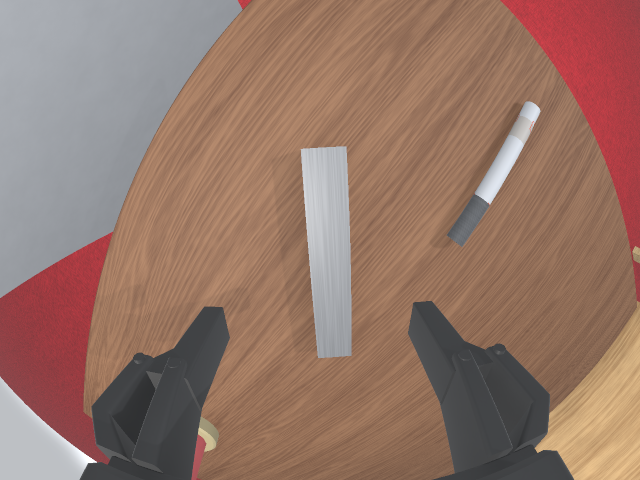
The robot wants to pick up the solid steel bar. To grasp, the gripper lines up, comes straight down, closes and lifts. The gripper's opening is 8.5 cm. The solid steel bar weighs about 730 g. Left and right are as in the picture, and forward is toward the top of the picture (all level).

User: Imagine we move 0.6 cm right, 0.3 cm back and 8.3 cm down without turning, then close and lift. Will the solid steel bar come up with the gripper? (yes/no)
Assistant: yes

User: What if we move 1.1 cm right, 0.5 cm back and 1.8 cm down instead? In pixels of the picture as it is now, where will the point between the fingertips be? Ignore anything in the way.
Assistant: [339, 311]

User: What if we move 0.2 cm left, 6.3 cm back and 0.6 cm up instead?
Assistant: [315, 416]

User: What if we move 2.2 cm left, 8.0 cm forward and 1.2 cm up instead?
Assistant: [247, 132]

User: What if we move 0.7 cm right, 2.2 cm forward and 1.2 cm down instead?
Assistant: [332, 269]

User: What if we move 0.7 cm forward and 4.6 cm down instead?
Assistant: [317, 268]

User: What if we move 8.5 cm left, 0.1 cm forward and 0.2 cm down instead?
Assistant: [152, 311]
